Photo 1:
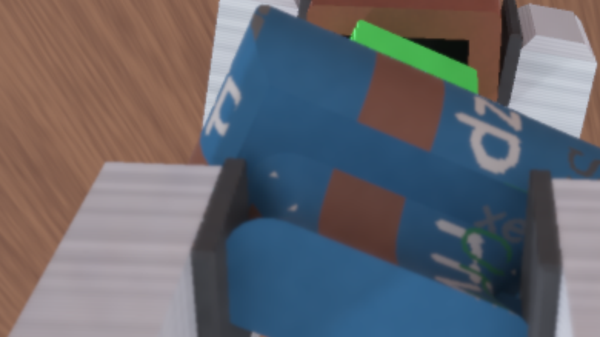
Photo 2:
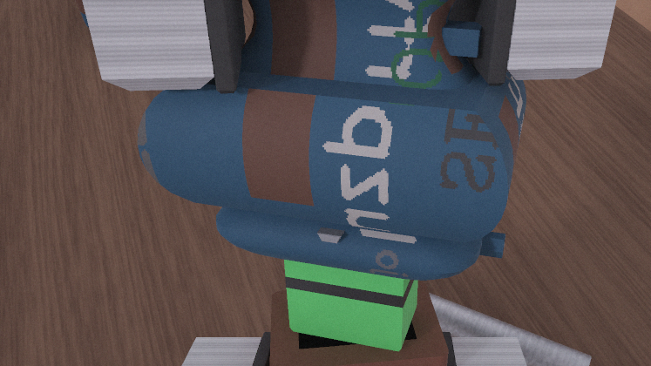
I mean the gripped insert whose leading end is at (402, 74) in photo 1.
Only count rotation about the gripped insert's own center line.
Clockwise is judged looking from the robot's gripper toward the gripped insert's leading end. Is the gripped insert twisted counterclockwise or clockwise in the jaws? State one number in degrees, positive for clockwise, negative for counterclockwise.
+23
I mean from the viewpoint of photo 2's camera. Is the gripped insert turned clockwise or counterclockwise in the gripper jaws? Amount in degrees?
clockwise, 23 degrees
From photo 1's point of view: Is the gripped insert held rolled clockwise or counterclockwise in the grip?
clockwise
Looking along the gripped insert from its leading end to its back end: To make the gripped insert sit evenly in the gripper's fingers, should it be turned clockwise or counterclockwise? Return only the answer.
clockwise
